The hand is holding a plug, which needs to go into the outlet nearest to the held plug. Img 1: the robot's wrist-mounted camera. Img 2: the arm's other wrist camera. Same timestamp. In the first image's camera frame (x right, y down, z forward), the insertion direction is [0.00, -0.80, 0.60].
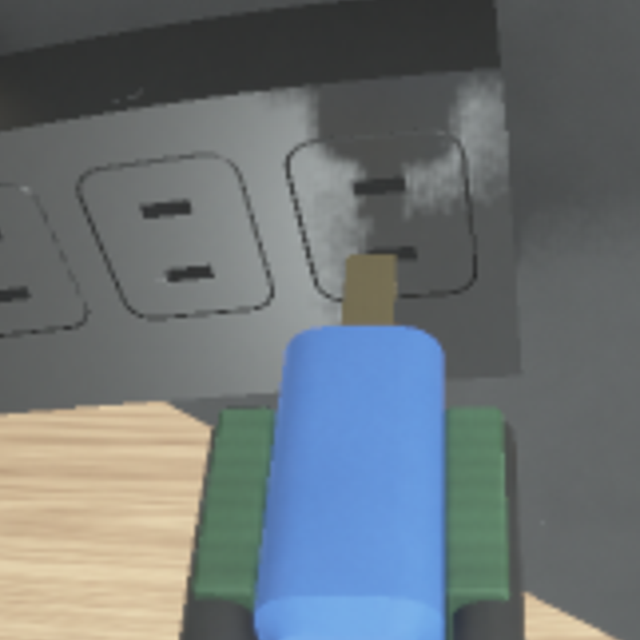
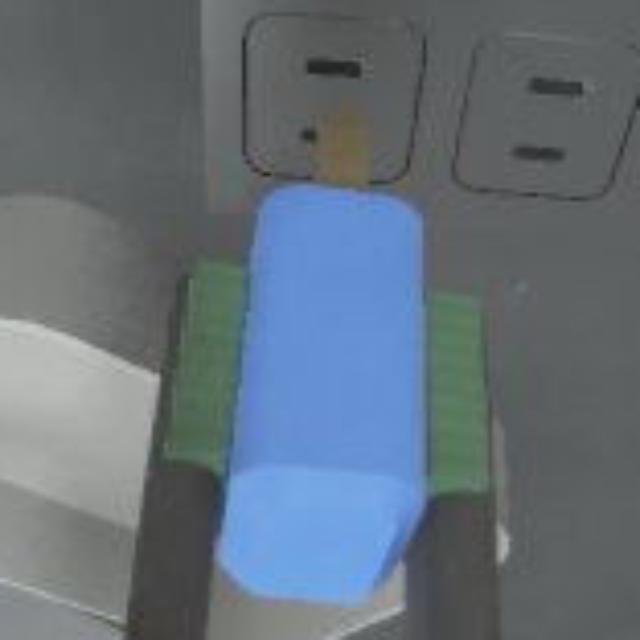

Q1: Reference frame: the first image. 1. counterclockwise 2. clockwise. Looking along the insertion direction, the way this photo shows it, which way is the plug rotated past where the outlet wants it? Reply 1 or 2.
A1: 2

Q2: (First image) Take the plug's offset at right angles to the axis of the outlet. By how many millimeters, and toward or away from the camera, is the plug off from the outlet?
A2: 2.2 mm away from the camera.

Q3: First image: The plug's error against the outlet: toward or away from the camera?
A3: Away

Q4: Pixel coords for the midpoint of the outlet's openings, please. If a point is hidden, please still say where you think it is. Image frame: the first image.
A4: (385, 221)

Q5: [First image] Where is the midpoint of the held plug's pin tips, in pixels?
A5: (374, 291)

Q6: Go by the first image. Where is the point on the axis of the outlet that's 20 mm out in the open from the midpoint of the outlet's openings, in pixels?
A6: (379, 321)

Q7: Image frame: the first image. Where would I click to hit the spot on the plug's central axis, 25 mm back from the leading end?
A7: (365, 436)

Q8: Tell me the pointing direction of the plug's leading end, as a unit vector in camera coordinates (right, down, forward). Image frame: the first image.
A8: [0.00, -0.80, 0.60]

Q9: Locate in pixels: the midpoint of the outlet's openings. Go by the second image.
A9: (330, 103)

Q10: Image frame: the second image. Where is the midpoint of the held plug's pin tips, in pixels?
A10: (337, 153)

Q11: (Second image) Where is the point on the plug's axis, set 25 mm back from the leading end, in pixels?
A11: (328, 303)

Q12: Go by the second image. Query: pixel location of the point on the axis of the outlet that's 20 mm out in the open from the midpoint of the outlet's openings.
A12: (323, 206)

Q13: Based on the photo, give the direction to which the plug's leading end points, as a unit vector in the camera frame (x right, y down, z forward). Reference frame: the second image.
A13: [0.00, -0.80, 0.60]

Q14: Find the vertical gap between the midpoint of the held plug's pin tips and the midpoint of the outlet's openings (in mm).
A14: 12.2

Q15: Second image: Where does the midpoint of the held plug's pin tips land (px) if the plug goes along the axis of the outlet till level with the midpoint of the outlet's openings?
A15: (341, 93)

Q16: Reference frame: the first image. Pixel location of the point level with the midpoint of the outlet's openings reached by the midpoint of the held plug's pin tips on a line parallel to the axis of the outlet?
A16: (377, 233)
